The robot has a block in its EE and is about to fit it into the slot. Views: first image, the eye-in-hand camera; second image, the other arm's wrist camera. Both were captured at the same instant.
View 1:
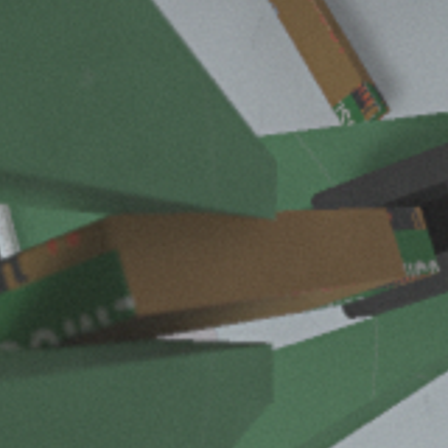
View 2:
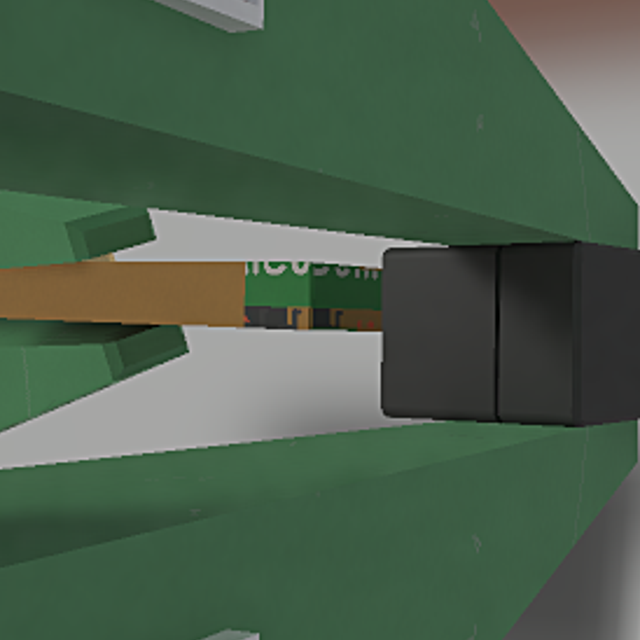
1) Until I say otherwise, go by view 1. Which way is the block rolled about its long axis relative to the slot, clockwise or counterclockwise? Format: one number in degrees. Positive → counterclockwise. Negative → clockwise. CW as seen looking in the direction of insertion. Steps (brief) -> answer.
Across its tip, its midline runs from (369, 226) to (388, 289)
Matched to the slot, that would run from (369, 226) to (388, 289)
So it's rolled about 0°
Final answer: 0
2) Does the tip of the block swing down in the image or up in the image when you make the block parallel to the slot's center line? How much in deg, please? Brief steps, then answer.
Tip at (378, 257)
50 mm back along its center line: (160, 280)
If it were straight, that would be at (157, 267)
The difference has a component of 13.7 px down in the image
At about 11.18 px/mm, that's 13.7 / 11.18 = 1.2 mm
Its rear end leans asin(1.2 / 50) = 1° that way, so its tip points up in the image
Final answer: 1° down
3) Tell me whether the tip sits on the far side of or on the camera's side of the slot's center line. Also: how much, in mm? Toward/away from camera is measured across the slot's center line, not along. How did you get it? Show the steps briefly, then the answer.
View 1: tip at (378, 257), slot at (405, 230)
View 2: tip at (351, 298), slot at (450, 333)
Let g be the gap along the axis, d the offset away from view 1's camera, and s the offset downward in view 1
s ≈ 3.4 mm
In view 1 it looks 3.2 mm out along the axis: 0.38 g + 0.93 d - 0.02 s = 3.2
In view 2 it looks 12.0 mm out along the axis: 0.8 g + 0.57 d + 0.17 s = 12.0
Solving: g = 16.6 mm, d = -3.3 mm
Final answer: 3.3 mm to the camera's side
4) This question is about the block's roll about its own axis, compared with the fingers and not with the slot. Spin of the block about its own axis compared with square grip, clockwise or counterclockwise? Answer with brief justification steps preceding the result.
Across its tip, its midline runs from (369, 226) to (388, 289)
Square in the fingers, that would run from (378, 224) to (379, 291)
So it's rolled about 19° counterclockwise
Final answer: counterclockwise
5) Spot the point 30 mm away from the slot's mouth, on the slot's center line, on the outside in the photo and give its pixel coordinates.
(304, 230)
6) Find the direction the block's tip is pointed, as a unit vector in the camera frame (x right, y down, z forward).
[0.48, -0.06, 0.88]
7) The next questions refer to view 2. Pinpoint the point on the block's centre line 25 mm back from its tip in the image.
(207, 295)
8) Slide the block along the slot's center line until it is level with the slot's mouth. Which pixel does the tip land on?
(461, 297)
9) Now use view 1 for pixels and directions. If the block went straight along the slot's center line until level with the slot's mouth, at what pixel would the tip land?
(428, 255)
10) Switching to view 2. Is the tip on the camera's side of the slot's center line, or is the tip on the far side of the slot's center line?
far side
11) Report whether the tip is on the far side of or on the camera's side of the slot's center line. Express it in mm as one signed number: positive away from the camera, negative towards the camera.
2.2
